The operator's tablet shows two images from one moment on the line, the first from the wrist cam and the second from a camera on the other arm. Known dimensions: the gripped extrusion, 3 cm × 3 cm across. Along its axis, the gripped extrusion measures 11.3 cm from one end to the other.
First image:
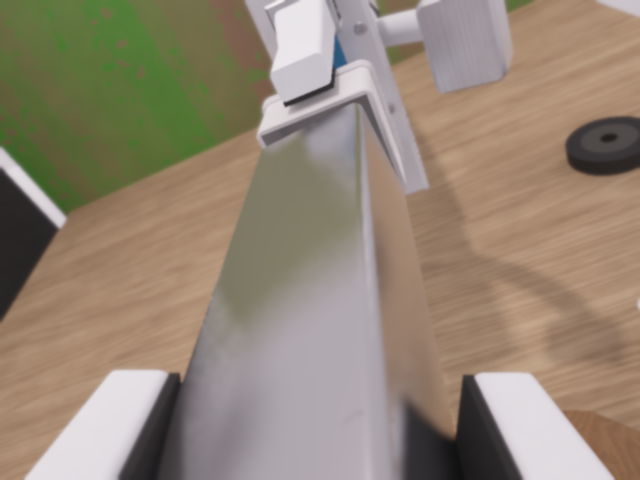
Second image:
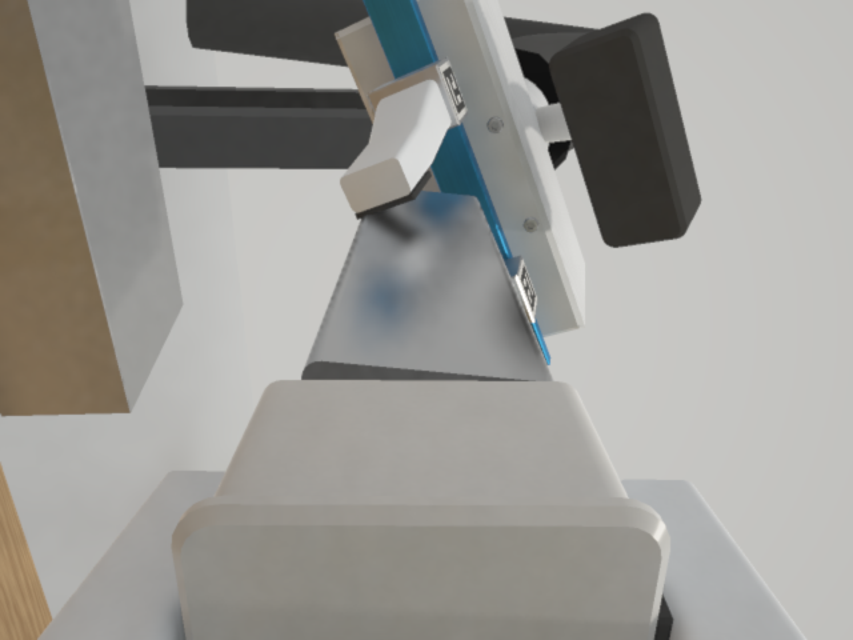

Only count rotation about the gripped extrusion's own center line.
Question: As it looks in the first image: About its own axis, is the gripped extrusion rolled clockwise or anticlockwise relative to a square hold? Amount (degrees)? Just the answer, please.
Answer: Anticlockwise, 29 degrees
